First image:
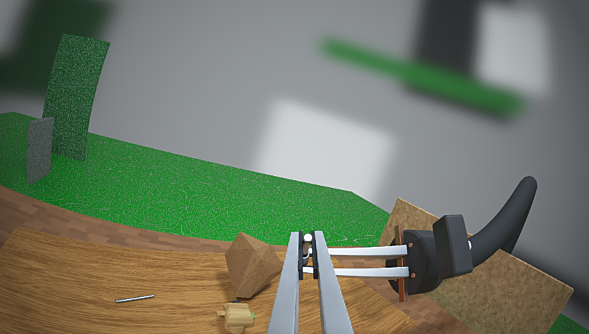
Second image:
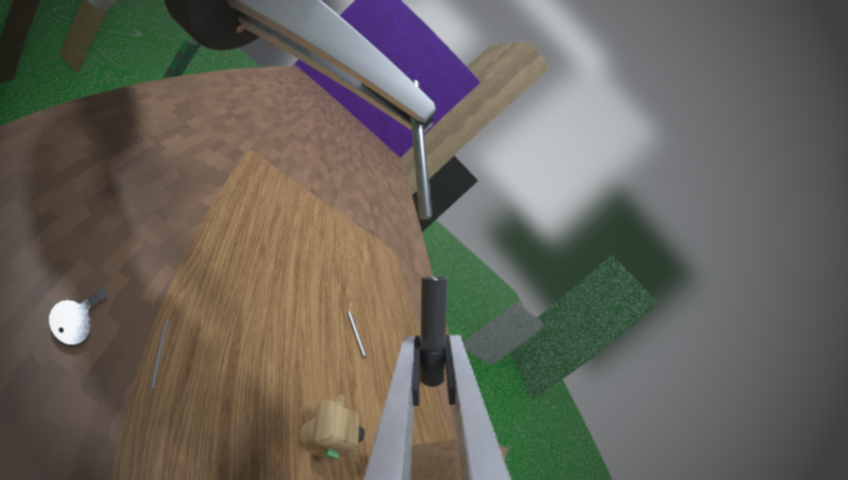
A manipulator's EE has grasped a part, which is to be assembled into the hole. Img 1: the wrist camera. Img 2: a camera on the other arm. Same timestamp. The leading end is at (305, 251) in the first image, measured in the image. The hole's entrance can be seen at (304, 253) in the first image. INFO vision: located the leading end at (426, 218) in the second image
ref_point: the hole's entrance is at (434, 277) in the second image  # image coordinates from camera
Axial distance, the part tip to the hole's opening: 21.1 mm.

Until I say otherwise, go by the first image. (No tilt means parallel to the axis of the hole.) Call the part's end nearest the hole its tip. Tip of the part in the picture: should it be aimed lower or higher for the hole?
lower
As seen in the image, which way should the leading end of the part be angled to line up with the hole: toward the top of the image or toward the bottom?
bottom
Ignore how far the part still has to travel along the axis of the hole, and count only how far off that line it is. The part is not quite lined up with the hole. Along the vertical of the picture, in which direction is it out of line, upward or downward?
Downward
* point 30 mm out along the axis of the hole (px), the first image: (305, 243)
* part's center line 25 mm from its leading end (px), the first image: (306, 246)
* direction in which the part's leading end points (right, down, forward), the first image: [0.00, 0.49, 0.87]
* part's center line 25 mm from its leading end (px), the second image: (419, 151)
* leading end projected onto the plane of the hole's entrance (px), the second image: (425, 277)
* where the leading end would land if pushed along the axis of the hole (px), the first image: (304, 257)
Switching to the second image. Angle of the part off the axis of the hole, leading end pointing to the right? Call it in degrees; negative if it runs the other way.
6
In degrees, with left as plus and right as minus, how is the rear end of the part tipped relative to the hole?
+6°
